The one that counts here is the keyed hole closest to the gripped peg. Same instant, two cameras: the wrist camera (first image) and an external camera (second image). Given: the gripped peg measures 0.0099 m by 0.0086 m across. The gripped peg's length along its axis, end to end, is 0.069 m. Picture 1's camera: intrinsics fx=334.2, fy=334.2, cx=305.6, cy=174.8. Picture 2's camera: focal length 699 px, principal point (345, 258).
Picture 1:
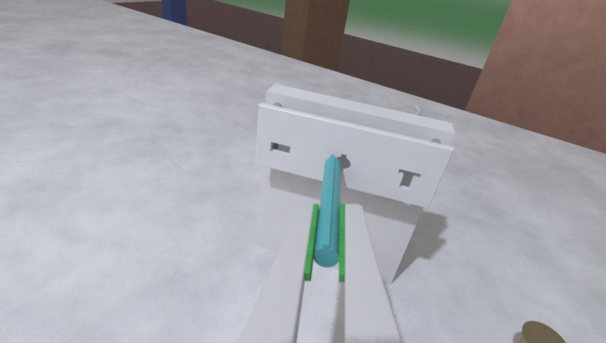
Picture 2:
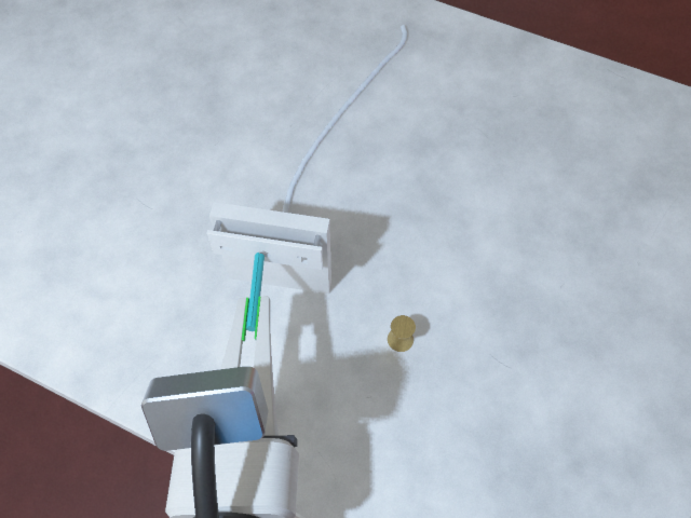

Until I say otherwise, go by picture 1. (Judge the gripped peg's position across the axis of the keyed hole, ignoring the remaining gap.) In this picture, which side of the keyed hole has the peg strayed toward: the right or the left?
It has strayed toward the left.
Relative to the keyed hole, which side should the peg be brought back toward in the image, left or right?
Right
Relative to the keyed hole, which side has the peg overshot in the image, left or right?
Left
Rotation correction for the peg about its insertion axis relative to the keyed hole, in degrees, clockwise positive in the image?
+12
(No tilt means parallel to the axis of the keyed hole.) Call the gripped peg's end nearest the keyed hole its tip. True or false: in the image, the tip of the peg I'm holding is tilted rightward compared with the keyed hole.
False
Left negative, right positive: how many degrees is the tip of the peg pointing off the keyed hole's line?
-7°
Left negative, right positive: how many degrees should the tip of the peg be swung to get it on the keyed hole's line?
7°
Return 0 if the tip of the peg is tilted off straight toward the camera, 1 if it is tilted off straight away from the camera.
1
